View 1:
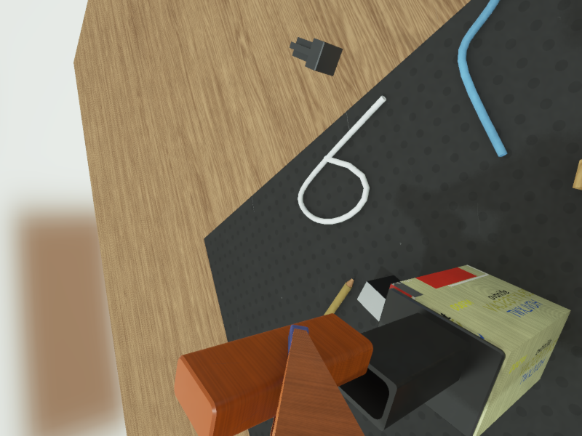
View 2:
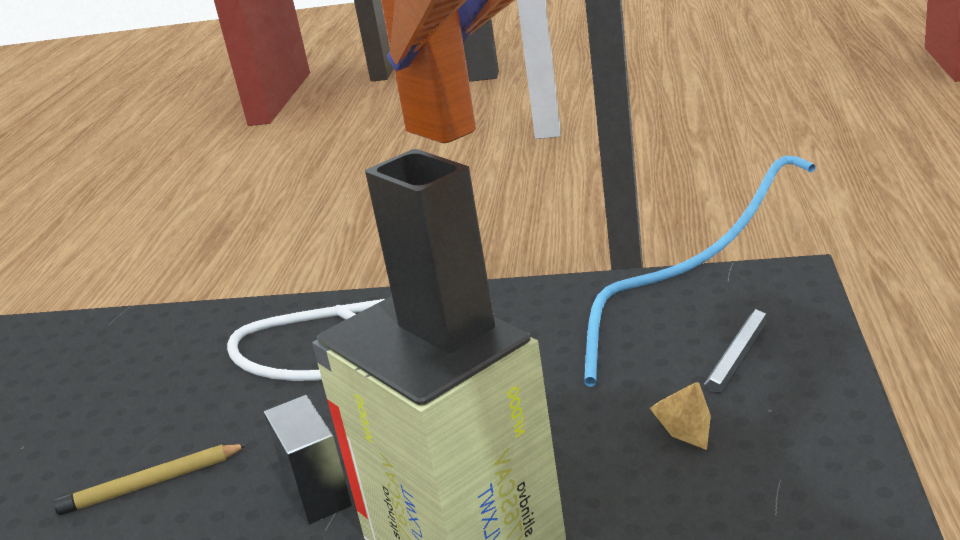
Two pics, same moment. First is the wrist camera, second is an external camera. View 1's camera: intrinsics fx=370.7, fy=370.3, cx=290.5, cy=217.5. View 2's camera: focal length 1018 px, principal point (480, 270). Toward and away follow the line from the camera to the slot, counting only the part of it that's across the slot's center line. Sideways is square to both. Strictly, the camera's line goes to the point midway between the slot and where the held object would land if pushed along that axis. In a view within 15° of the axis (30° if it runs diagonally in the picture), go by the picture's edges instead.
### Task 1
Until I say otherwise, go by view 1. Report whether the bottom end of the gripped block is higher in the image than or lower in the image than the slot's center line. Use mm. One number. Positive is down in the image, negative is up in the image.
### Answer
-18.4

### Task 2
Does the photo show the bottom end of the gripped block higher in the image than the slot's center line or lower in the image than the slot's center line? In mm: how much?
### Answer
higher, 18.4 mm

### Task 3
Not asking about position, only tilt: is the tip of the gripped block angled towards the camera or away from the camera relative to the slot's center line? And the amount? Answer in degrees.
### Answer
0 degrees
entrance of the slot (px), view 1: (359, 383)
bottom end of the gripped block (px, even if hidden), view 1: (347, 342)
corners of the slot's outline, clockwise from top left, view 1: (341, 346), (391, 387), (379, 424), (332, 380)
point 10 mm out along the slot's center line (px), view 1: (345, 390)
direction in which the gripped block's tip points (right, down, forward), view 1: [0.76, -0.03, 0.64]
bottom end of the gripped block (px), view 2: (440, 131)
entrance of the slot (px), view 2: (416, 168)
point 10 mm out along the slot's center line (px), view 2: (411, 144)
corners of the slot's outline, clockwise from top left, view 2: (371, 169), (413, 151), (462, 167), (419, 187)
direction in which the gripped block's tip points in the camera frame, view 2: [0.14, 0.87, 0.47]
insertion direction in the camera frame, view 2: [0.15, 0.87, 0.47]
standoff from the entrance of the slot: 6.9 mm
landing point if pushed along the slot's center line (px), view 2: (443, 147)
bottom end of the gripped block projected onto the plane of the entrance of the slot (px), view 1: (357, 338)
